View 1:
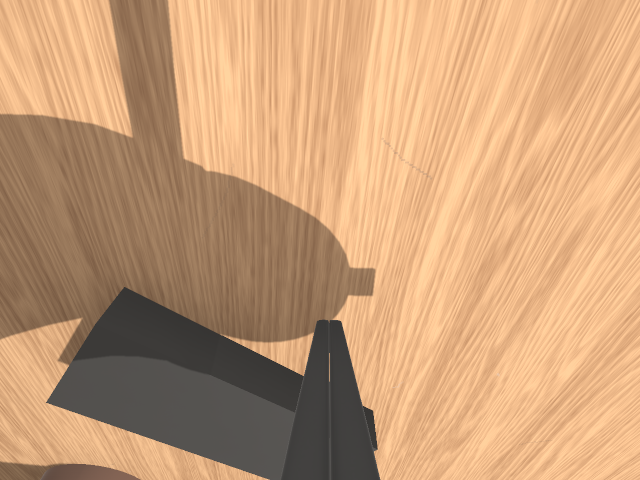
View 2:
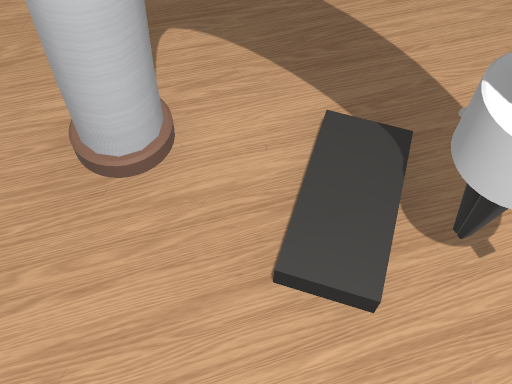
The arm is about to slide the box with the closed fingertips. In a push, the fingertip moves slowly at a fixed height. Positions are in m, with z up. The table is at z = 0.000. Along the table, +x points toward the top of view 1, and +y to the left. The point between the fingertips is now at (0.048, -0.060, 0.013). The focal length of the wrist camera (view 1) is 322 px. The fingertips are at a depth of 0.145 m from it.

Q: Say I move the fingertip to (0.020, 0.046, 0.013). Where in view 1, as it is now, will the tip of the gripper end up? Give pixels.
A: (118, 361)

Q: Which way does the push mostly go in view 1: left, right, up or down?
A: left

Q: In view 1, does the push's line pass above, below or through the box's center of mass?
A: Above it

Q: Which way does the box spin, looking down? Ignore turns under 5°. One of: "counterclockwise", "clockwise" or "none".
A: counterclockwise

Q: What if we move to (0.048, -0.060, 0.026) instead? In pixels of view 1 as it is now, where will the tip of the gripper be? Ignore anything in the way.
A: (329, 351)
